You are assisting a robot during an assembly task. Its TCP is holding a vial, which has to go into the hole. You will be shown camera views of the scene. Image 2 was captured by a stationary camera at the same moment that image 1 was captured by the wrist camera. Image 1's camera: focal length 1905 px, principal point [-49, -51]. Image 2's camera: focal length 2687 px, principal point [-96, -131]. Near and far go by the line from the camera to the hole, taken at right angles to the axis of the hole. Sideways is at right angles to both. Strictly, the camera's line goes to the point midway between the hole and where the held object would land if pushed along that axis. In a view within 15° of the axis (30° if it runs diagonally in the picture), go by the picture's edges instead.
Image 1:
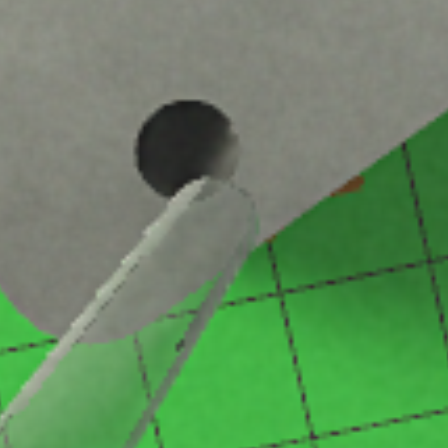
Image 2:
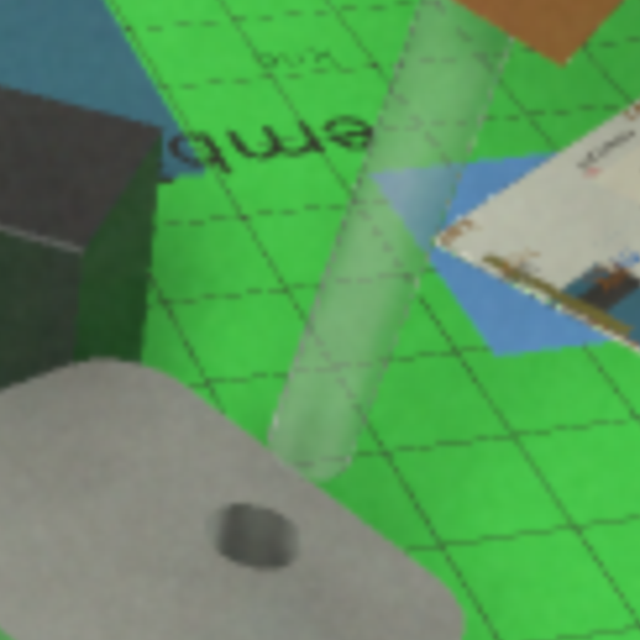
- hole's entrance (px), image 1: [187, 151]
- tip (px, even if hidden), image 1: [215, 220]
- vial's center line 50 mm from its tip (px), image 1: [111, 371]
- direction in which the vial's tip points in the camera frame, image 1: [0.32, -0.14, 0.94]
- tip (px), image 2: [308, 448]
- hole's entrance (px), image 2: [254, 536]
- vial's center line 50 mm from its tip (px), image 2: [405, 186]
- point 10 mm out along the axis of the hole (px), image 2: [267, 471]
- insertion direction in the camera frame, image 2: [-0.11, 0.91, 0.40]
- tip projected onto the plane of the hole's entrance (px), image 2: [290, 530]
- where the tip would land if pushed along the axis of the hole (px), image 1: [201, 190]
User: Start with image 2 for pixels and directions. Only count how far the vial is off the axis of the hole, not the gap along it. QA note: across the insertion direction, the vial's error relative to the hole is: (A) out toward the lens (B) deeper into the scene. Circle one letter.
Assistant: B
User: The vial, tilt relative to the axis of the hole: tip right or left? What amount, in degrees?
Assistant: left, 5 deg
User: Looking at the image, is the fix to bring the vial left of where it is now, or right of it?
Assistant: The fix is to bring it left.
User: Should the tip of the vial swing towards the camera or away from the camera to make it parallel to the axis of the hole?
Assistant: towards
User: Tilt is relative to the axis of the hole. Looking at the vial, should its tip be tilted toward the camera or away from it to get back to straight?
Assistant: toward
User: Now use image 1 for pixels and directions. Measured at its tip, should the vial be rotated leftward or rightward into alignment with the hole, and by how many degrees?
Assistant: Leftward, 17°
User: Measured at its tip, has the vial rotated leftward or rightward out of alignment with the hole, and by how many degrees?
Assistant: Rightward, 17°
